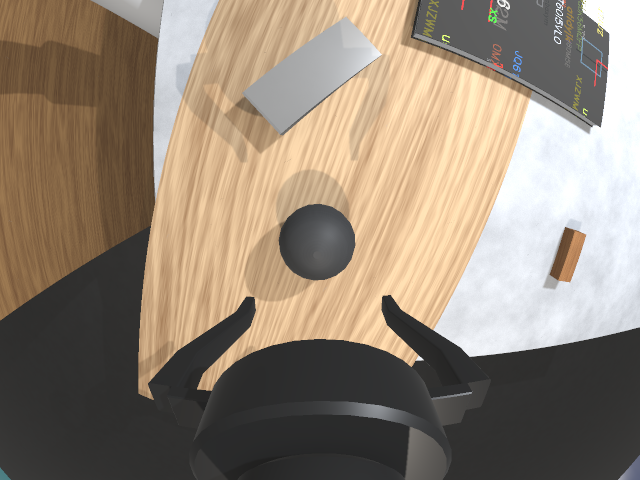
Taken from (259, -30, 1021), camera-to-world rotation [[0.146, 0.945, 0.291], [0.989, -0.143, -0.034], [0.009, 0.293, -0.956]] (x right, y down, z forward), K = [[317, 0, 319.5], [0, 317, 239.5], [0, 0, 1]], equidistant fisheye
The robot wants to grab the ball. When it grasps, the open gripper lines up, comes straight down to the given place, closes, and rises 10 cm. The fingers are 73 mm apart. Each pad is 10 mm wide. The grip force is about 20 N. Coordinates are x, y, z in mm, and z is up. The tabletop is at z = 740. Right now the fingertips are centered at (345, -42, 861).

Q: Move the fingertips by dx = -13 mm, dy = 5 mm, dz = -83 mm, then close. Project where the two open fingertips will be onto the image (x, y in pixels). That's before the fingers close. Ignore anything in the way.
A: (276, 239) and (367, 238)

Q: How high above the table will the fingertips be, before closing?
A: 39 mm

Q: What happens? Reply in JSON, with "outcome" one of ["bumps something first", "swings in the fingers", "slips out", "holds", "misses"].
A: {"outcome": "holds"}

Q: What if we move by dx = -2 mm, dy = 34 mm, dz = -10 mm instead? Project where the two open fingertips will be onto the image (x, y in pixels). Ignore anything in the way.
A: (312, 286) and (431, 283)

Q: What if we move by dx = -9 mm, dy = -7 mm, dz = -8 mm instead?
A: (243, 286) and (367, 285)

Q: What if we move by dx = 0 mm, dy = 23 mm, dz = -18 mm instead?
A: (295, 286) and (411, 284)

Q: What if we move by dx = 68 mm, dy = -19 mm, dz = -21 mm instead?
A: (257, 371) and (356, 371)
